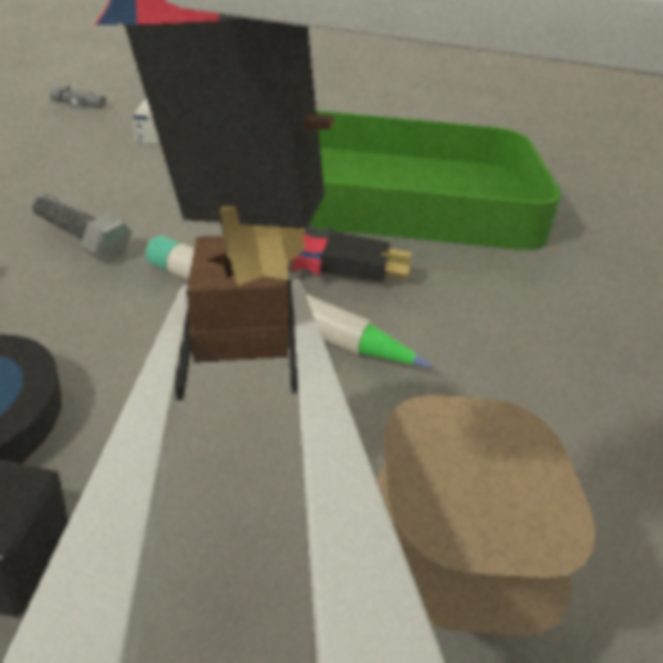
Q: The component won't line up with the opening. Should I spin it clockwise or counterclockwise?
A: Spin it 22° counterclockwise.
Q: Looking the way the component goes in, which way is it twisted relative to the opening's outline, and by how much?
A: Clockwise, 22°
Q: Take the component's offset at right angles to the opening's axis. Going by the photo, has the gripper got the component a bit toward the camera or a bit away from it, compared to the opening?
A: A bit toward the camera, 44 mm.
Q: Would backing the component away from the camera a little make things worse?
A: No
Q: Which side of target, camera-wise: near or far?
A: Near.
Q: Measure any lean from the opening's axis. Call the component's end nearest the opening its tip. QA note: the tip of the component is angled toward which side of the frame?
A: Right
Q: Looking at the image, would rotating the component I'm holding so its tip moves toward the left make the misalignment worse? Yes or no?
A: No
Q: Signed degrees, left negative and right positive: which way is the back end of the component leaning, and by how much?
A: -8°
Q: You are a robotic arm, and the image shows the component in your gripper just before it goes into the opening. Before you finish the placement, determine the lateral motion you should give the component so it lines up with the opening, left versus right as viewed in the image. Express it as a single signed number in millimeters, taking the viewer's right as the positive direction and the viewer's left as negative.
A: -5 mm
